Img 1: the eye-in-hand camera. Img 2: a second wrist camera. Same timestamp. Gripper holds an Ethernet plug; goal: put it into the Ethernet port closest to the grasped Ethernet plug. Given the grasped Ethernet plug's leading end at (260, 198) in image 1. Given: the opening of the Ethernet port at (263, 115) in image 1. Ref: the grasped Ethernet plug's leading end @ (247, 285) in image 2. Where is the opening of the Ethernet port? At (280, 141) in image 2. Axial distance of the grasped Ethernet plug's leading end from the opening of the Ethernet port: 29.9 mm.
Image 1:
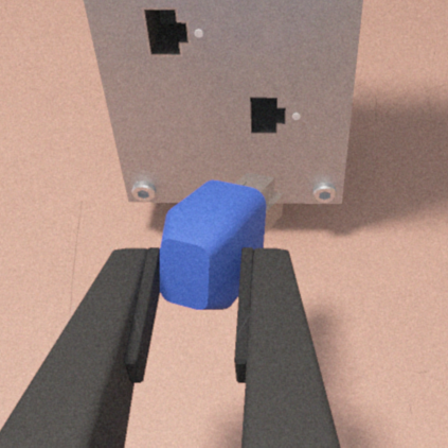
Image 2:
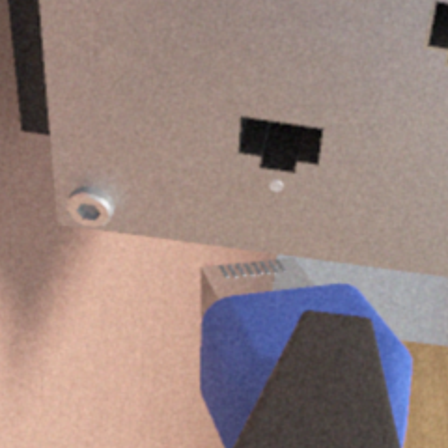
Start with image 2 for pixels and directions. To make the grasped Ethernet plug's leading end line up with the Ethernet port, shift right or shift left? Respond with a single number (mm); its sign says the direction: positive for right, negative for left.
0.1
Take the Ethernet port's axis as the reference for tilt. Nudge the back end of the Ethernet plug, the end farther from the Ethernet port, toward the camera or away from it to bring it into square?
Away from it
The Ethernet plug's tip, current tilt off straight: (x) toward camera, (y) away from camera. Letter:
y
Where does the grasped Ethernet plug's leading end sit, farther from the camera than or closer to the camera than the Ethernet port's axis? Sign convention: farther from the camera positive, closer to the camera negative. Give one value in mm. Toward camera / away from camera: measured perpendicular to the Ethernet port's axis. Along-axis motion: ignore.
-0.1
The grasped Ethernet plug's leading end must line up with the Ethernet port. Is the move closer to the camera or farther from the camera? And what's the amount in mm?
0.1 mm farther
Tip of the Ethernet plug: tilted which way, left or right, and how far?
20° to the left
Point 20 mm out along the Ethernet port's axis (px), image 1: (261, 168)
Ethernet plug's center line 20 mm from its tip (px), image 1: (222, 236)
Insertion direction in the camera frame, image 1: [0.00, -0.64, 0.77]
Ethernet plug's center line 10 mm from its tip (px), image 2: (269, 322)
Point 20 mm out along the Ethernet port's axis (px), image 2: (259, 232)
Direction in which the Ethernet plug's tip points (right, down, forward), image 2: [-0.44, -0.36, 0.83]
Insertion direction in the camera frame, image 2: [0.00, -0.64, 0.77]
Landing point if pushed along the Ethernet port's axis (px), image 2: (280, 140)
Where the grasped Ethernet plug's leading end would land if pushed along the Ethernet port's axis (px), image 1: (263, 116)
